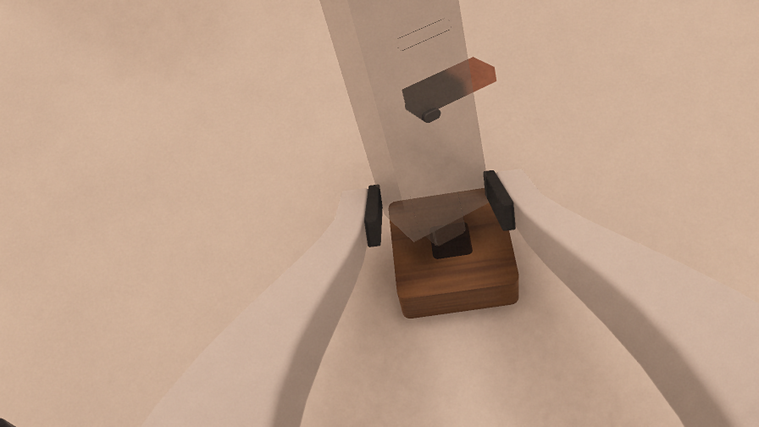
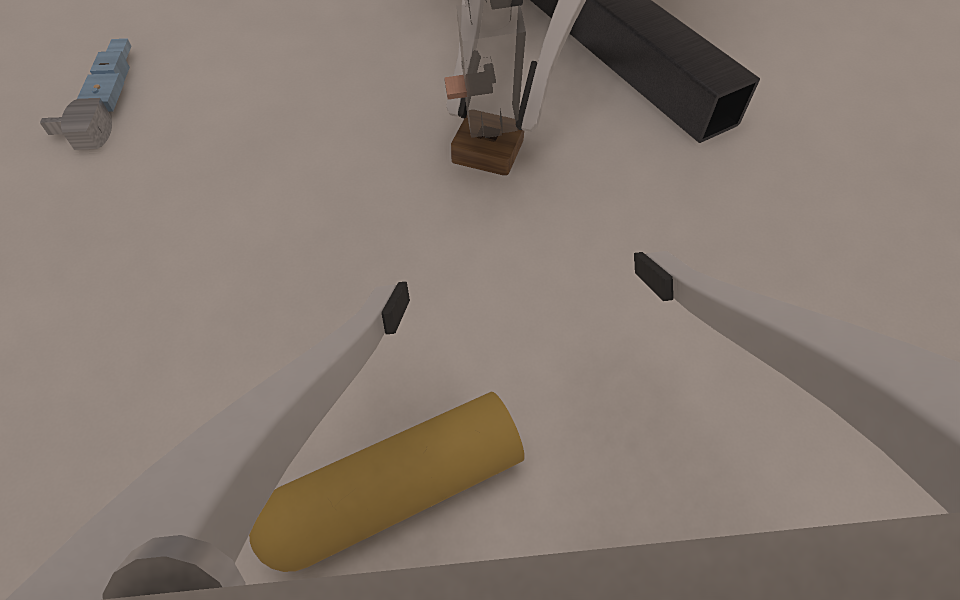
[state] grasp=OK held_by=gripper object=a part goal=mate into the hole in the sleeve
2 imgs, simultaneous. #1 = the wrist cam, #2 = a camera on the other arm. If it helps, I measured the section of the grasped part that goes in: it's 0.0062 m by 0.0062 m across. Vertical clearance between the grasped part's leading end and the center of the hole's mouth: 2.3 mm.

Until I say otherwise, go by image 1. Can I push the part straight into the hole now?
No. Swing the part's tail end 4° right and 18° toward the camera, pivoting on its tip. Twist it 27° clockwise, as seen from its tail end. Move the part 1.2 mm right. Then guide it straight in.
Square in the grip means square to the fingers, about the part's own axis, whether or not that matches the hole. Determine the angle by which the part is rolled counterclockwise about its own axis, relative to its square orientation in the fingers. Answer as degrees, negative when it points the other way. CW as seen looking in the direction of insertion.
26
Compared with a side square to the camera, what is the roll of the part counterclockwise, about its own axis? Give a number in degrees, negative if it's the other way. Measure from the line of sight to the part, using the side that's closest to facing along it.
24
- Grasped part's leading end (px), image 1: [442, 232]
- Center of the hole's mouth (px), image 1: [450, 240]
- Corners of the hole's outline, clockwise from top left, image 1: [428, 227], [467, 221], [473, 253], [433, 259]
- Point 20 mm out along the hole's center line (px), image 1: [441, 166]
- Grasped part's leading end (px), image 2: [491, 129]
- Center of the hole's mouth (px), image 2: [488, 133]
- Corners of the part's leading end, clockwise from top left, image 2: [482, 123], [498, 120], [501, 135], [484, 138]
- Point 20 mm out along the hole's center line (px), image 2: [490, 81]
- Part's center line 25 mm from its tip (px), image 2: [491, 81]
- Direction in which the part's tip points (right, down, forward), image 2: [0.02, 0.28, 0.96]
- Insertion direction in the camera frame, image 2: [-0.01, 0.57, 0.82]
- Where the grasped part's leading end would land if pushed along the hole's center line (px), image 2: [491, 134]
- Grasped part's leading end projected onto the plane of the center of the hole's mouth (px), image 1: [443, 239]
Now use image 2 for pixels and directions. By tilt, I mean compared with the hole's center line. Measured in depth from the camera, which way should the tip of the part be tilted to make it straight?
Toward the camera
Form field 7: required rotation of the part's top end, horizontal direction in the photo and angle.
Right, 2°
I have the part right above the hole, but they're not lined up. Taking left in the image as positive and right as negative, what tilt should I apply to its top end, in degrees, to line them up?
-2°
